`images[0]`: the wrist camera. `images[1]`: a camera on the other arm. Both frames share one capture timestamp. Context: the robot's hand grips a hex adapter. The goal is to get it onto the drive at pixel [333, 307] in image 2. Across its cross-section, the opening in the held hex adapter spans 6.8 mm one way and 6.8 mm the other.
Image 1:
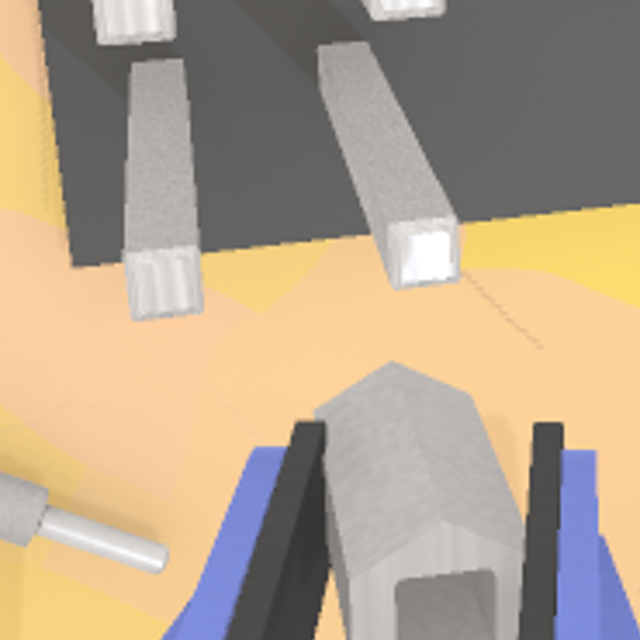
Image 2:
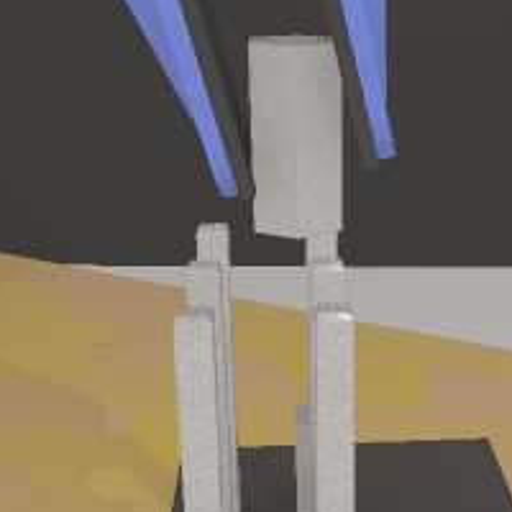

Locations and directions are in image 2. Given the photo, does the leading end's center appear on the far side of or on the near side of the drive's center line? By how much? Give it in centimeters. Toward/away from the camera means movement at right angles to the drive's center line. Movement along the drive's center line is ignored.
near side, 0.93 cm

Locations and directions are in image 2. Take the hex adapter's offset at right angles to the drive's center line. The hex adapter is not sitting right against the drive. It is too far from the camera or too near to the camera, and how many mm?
Too near to the camera, by 9.3 mm.
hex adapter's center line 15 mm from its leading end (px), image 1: (420, 532)

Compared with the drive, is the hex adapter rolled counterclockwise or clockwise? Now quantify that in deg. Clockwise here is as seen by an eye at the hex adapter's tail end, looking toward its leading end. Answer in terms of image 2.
clockwise, 2°
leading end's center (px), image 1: (394, 442)
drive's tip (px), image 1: (425, 257)
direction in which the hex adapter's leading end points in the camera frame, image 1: [-0.22, -0.26, 0.94]
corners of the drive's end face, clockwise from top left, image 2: (317, 302), (348, 301), (351, 313), (318, 314)
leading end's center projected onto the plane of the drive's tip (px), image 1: (369, 360)
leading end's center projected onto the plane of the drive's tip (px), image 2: (300, 329)
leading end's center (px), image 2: (298, 225)
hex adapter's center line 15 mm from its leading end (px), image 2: (296, 125)
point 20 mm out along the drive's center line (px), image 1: (463, 343)

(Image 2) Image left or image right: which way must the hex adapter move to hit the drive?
Image right

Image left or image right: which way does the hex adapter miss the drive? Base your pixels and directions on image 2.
Image left

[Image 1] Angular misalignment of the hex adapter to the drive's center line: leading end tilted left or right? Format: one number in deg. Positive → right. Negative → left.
0

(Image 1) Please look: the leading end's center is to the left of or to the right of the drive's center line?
left

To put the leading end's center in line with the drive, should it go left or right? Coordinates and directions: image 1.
right
